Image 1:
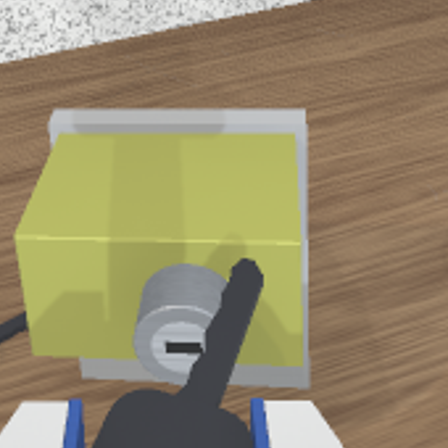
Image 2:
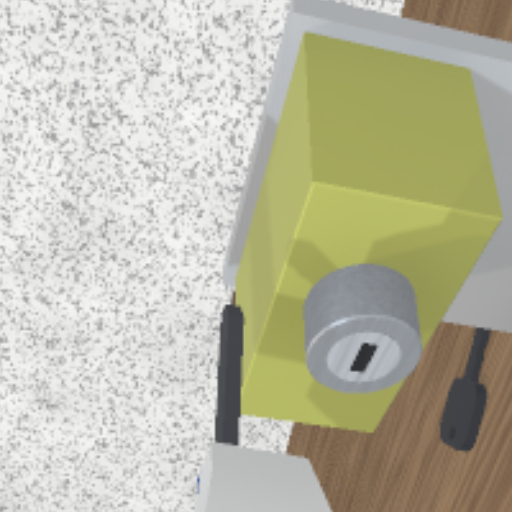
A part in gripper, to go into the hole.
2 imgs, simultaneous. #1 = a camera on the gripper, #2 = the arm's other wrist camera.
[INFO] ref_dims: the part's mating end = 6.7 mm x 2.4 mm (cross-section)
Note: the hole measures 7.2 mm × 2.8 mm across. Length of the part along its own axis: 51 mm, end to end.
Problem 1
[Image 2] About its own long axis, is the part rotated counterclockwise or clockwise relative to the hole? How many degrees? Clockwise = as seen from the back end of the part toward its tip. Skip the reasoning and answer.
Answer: clockwise, 3 deg

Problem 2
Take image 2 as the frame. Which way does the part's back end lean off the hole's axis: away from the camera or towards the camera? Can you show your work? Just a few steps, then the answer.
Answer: If it were straight, the part would be seen about 45° from end-on
It's seen about 59° from end-on
Its back end leans 59 - 45 = 14° away from the camera, so its tip points towards the camera
So: away

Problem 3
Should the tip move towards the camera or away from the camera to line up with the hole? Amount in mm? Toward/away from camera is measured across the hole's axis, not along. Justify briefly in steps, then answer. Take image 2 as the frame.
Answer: Image 2: tip at x=231, y=308, hole at x=363, y=357
Image 1: tip at x=248, y=264, hole at x=183, y=347
Let g be the gap along the axis, d the offset away from image 2's camera, and s the offset to the right in image 2
s ≈ -20.8 mm
In image 2 it looks -9.5 mm out along the axis: 0.75 g + 0.66 d + 0.06 s = -9.5
In image 1 it looks 9.3 mm across the axis (right is positive): -0.89 d + 0.45 s = 9.3
Solving: g = 7.4 mm, d = -21.0 mm
So: away, 21.0 mm

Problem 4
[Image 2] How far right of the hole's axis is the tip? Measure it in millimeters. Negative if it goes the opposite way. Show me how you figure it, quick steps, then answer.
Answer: Tip at x=231, y=308, hole at x=363, y=357
Gap along the axis ≈ 7.2 mm
Pushed straight in, it lands at x=232, y=274
Its miss has a component of 127.6 px left
Scale that way ≈ 6.14 px/mm
Offset = 127.6 / 6.14 = 20.8 mm
So: -20.8
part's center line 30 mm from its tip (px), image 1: x=192, y=405
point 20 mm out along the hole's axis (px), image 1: x=172, y=437
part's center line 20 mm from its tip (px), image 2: x=225, y=433
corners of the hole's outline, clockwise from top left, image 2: x=362, y=342, x=378, y=345, x=364, y=372, x=349, y=370
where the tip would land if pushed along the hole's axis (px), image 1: x=249, y=237

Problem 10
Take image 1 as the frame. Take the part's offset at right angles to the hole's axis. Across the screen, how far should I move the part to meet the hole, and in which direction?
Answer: 10.4 mm to the left

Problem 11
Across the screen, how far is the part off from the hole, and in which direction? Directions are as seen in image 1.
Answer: 10.4 mm to the right
